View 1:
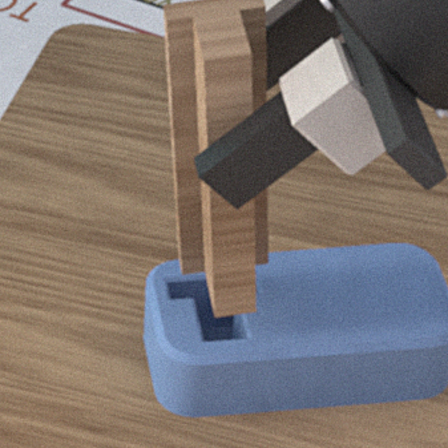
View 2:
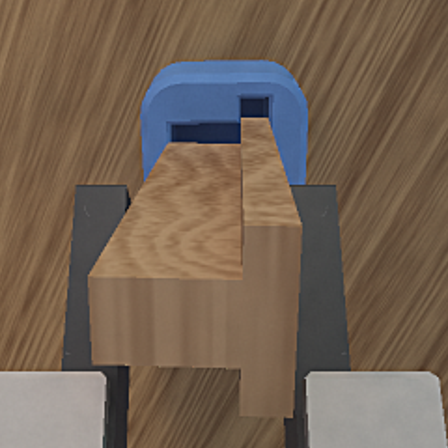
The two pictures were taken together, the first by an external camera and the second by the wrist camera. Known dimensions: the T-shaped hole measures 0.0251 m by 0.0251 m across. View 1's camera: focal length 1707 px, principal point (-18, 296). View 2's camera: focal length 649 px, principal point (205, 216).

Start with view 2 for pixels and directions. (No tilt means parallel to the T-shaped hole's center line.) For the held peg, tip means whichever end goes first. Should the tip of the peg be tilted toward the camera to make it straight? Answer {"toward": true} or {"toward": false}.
{"toward": true}
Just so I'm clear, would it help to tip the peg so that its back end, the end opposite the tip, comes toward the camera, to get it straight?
No
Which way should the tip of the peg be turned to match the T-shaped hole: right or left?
Left
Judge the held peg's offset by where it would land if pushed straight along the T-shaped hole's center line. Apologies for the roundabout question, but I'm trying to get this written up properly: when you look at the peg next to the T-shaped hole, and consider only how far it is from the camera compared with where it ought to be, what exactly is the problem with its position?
It's too far from the camera
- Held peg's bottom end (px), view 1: (228, 283)
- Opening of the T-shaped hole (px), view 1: (218, 306)
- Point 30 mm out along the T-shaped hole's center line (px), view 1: (225, 225)
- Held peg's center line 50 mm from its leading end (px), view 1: (223, 146)
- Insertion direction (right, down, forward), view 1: [0.03, 0.73, 0.69]
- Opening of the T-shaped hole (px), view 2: (219, 147)
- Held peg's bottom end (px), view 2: (217, 166)
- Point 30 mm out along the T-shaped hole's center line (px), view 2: (219, 185)
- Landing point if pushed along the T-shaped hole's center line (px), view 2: (217, 155)
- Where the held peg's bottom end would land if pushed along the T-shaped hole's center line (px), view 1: (226, 307)
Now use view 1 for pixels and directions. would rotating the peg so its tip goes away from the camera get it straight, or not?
no
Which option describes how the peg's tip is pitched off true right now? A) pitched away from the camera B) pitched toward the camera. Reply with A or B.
A
